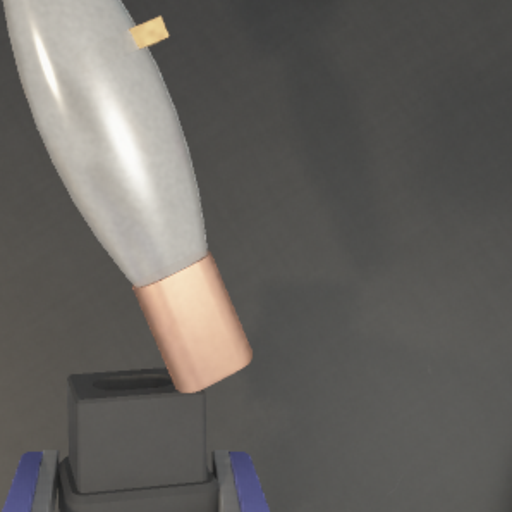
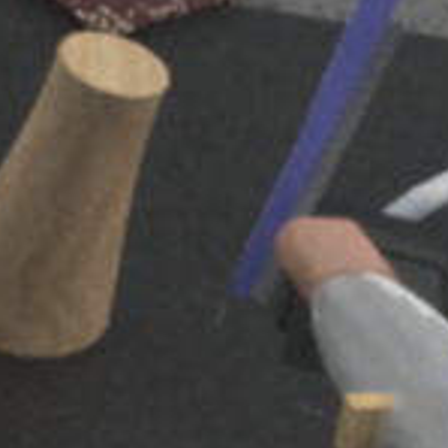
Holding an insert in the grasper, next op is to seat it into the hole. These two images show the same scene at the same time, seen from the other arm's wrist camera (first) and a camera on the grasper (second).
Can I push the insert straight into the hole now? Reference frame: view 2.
No. Swing the insert's tail end 21° left and 5° toward the camera, pivoting on its tip. Twist it 6° clockwise, as seen from its tail end. Move the insert 6.2 mm right and 11.6 mm away from the camera. Then push it straight in.
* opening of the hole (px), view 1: (133, 382)
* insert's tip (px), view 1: (215, 373)
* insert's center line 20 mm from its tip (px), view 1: (147, 213)
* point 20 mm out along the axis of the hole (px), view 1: (130, 222)
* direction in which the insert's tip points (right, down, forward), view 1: [0.39, 0.91, 0.12]
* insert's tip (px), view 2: (317, 240)
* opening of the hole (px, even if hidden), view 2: (361, 334)
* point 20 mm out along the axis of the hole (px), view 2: (353, 410)
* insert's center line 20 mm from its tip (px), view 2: (377, 326)
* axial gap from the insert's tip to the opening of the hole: 3.5 mm
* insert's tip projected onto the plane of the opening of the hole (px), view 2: (319, 230)
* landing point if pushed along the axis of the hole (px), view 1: (216, 403)
